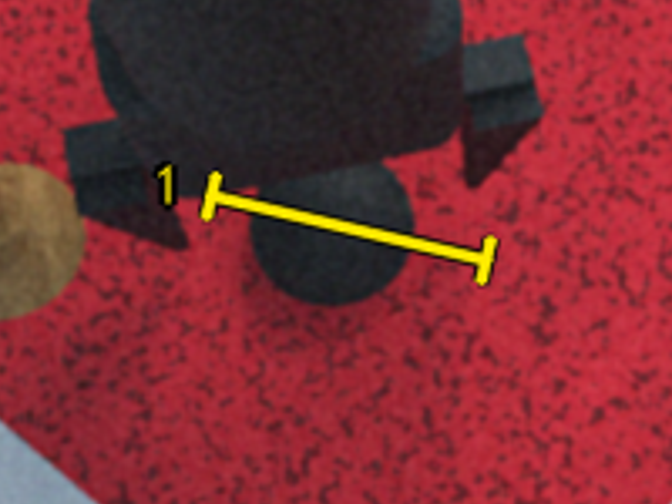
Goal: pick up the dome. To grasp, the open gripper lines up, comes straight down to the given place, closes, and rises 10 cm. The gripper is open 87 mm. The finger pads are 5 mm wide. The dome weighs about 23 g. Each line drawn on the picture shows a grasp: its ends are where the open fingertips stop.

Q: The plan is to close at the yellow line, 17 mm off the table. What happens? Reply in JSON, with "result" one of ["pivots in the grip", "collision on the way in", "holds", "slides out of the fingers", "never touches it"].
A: {"result": "slides out of the fingers"}
